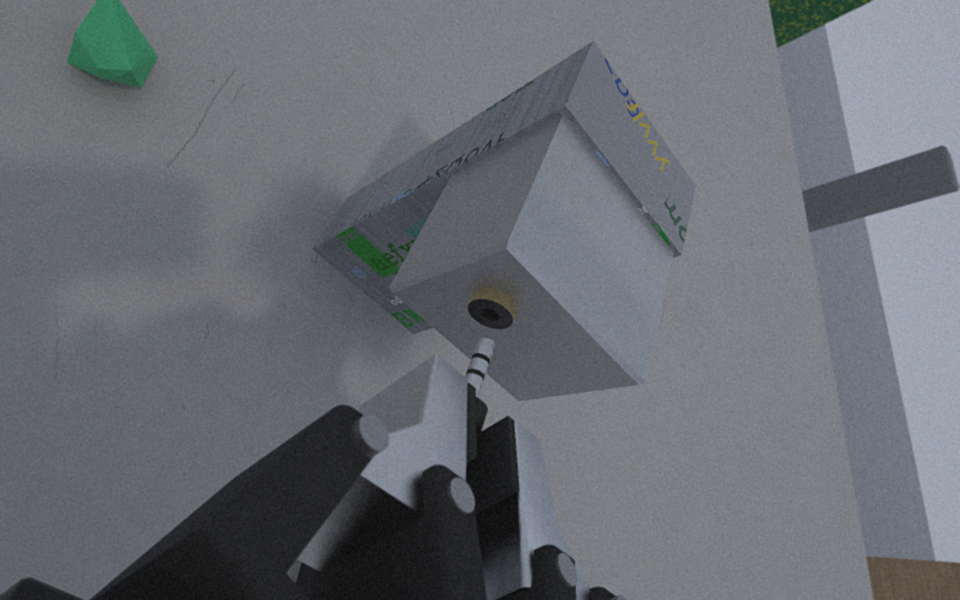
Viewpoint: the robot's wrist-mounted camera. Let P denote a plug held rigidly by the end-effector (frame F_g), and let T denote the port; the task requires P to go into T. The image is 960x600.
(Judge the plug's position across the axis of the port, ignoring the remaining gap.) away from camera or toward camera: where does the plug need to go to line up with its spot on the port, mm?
away from camera, 2.5 mm
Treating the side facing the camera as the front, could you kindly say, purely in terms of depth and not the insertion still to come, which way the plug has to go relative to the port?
Toward the back
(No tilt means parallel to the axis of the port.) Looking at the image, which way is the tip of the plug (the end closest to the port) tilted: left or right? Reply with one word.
left
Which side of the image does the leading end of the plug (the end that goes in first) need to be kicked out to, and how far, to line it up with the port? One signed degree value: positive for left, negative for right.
-3°
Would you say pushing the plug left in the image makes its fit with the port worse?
No
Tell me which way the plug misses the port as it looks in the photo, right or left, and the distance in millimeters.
Right, 1.5 millimeters
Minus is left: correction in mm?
-1.5 mm
